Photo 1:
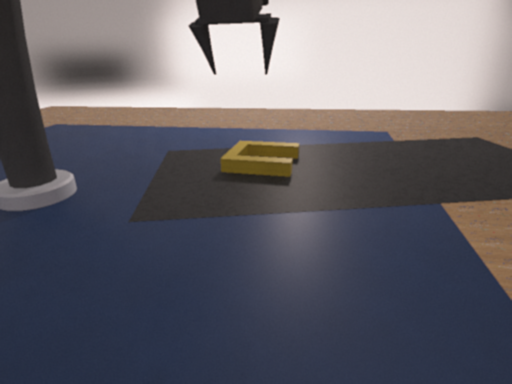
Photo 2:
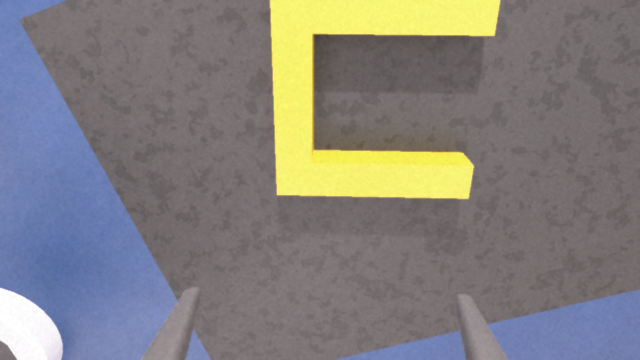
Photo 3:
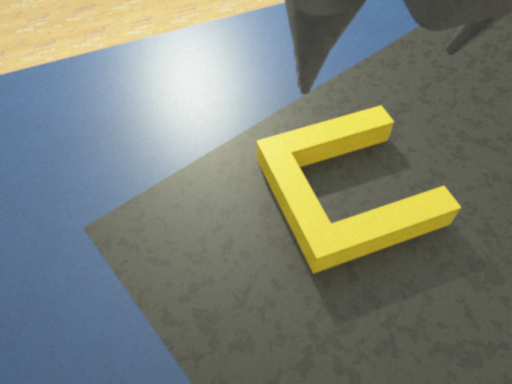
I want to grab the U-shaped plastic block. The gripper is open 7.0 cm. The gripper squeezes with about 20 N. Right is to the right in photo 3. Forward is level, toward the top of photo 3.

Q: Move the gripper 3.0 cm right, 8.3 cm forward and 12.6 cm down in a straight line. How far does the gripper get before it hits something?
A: About 14.2 cm
